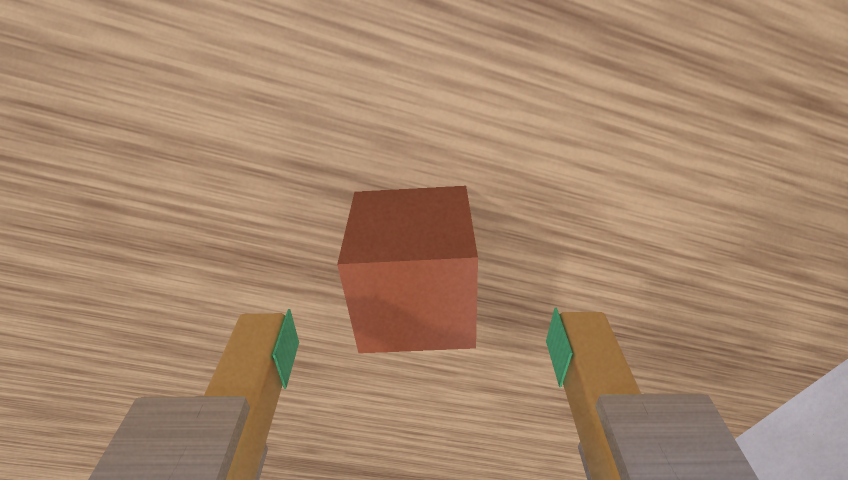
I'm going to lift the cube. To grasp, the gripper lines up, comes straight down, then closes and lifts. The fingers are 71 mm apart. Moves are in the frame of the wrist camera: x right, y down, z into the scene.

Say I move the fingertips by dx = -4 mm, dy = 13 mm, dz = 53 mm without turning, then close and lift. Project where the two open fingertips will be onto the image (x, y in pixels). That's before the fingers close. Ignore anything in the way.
[323, 332] and [500, 331]

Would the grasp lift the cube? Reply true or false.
false

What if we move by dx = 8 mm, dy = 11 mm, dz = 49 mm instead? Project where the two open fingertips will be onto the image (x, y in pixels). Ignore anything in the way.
[351, 327] and [532, 327]

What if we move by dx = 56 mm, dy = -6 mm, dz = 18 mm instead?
[487, 297] and [709, 296]

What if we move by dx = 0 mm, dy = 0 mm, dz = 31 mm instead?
[321, 308] and [524, 307]

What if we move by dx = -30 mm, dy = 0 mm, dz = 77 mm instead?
[279, 292] and [434, 291]

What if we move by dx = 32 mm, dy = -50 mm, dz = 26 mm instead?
[412, 162] and [621, 161]

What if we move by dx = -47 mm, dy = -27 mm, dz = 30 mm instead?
[187, 232] and [391, 231]

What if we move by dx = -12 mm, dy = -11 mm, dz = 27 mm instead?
[284, 276] and [492, 275]

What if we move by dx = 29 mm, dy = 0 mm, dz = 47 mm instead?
[405, 301] and [589, 301]
